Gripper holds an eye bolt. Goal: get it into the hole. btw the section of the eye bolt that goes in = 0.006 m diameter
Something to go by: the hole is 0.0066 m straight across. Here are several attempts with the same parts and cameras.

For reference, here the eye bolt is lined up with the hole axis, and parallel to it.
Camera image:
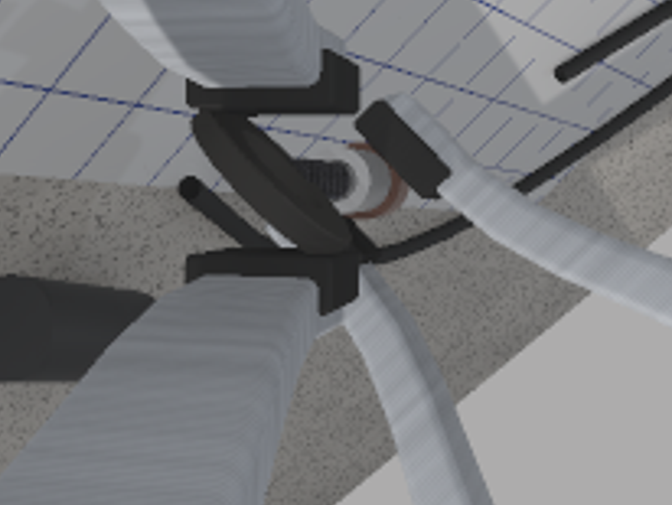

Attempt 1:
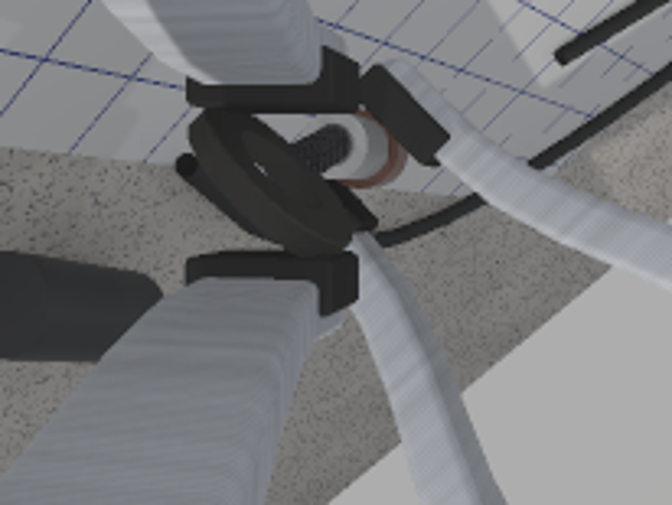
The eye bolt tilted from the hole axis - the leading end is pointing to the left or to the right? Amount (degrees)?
0 degrees
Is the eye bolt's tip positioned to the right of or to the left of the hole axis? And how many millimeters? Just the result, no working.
0.0 mm
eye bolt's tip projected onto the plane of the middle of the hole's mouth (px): [333, 143]

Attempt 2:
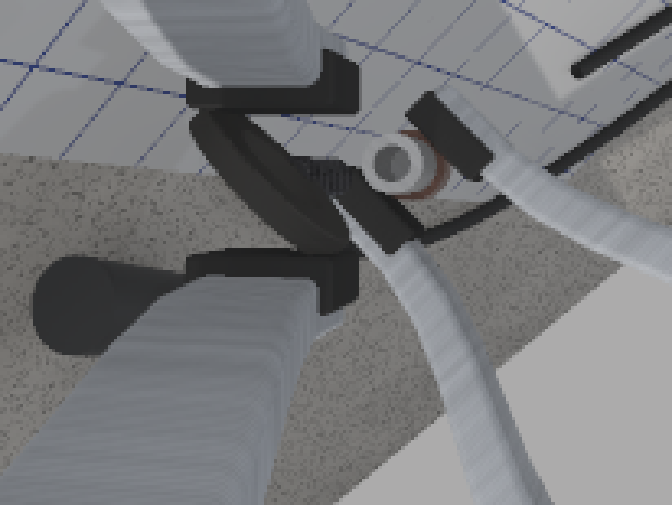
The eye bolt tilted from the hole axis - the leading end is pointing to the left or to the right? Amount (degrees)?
right, 1 degree
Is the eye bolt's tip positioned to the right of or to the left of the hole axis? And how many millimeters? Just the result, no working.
left, 4.7 mm
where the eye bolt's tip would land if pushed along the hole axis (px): [365, 178]

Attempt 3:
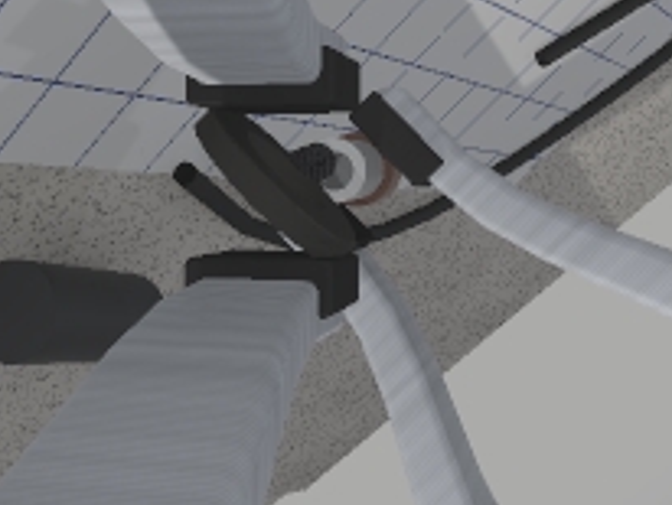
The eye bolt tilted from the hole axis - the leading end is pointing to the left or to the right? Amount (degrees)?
left, 3 degrees
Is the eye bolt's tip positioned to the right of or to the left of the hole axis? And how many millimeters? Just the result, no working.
left, 0.2 mm
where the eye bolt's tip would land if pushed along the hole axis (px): [332, 161]

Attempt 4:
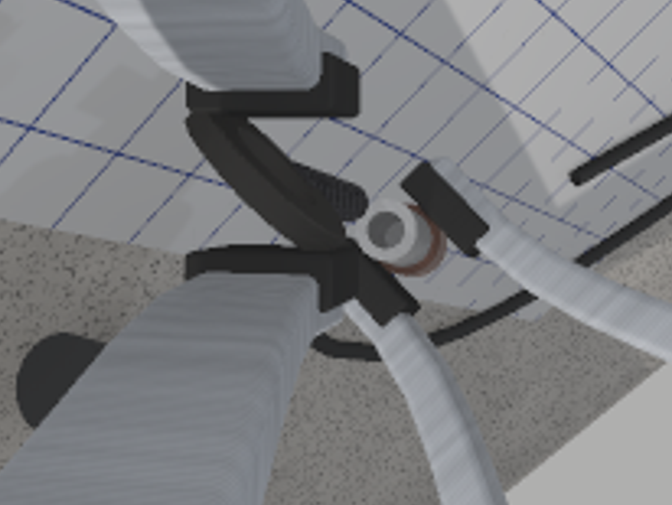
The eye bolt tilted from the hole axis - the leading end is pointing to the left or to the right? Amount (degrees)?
right, 6 degrees
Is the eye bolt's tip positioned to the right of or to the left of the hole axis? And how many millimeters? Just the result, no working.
left, 1.5 mm
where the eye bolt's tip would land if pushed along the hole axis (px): [377, 217]

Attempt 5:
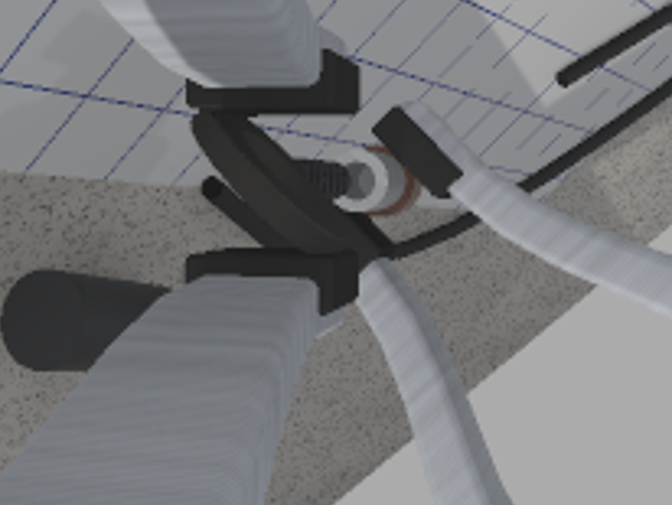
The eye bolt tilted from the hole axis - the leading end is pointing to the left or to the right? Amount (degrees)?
0 degrees
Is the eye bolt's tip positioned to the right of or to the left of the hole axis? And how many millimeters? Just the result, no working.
0.0 mm
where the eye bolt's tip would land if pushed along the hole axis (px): [356, 180]

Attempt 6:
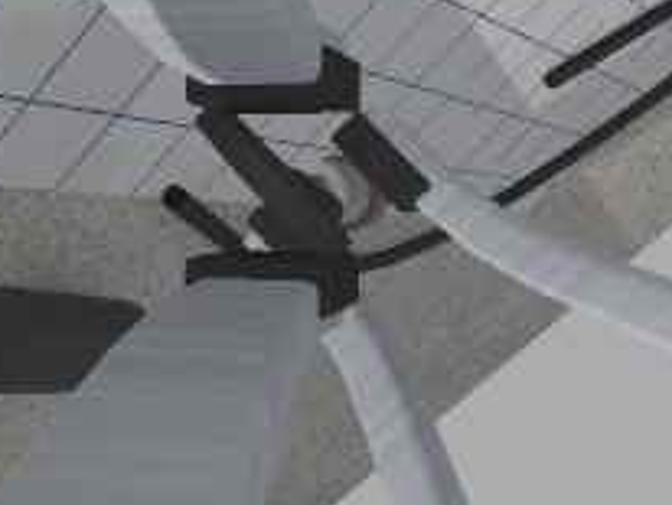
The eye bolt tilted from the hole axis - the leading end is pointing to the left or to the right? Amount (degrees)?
left, 2 degrees
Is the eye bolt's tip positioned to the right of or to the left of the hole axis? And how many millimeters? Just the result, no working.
right, 2.1 mm
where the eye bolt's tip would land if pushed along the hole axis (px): [326, 212]

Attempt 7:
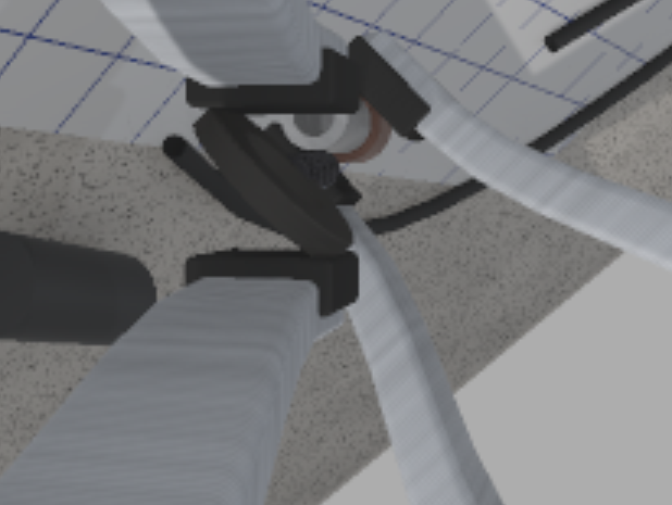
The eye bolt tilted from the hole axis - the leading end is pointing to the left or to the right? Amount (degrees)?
left, 3 degrees
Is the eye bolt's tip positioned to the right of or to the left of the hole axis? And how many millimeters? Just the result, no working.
right, 1.4 mm
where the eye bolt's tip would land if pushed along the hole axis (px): [322, 169]
